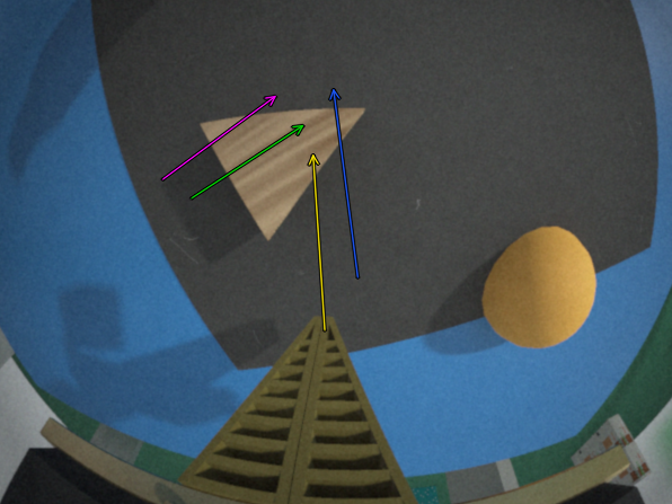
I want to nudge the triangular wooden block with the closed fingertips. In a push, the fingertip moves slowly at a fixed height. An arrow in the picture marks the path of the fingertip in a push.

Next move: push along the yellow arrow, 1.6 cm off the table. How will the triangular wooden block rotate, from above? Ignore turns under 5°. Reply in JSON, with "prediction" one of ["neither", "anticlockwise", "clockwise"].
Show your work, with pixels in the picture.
The push goes from (324, 330) to (313, 155).
In the picture, it goes mostly up.
The center of mass is at (282, 153). Projected to the push's height, it's at (276, 155).
The push's line passes right of the center of mass.
Pushing up, right of the center of mass, turns it counterclockwise.
Answer: {"prediction": "anticlockwise"}
